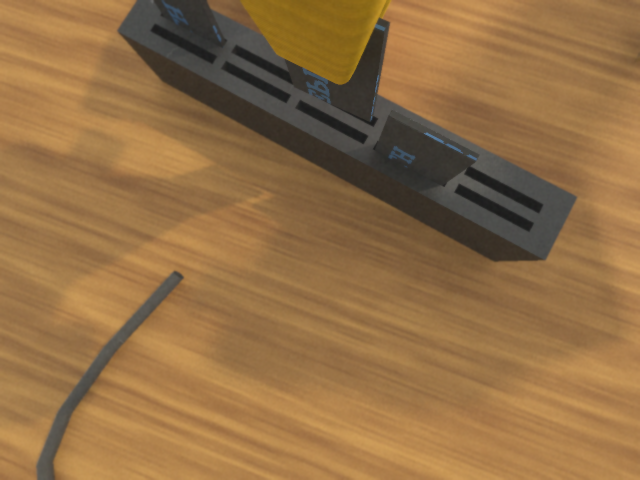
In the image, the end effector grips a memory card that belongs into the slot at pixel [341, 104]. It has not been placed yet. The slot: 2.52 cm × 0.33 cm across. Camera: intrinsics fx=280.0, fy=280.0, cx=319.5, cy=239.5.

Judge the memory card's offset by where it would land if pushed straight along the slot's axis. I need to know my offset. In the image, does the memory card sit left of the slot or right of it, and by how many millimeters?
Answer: Left of it, 2.5 mm

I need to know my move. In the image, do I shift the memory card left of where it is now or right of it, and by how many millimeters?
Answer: Right of it, 2.5 mm

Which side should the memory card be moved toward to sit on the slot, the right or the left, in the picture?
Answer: right

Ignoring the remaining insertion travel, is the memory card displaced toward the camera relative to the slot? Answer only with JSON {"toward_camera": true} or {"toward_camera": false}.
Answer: {"toward_camera": true}

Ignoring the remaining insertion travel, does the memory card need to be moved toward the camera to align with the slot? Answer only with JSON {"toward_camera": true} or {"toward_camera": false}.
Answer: {"toward_camera": false}

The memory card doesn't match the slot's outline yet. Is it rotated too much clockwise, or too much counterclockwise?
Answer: It's rotated too much counterclockwise.

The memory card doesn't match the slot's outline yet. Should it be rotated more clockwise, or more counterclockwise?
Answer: It should be rotated more clockwise.

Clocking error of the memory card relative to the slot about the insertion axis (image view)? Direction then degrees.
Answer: CCW 2 deg

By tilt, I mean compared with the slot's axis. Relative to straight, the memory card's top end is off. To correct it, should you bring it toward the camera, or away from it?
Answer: away

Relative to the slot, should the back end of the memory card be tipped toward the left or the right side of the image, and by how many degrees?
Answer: Toward the right side, 4 degrees

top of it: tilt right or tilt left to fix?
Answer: right

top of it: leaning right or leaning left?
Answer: left
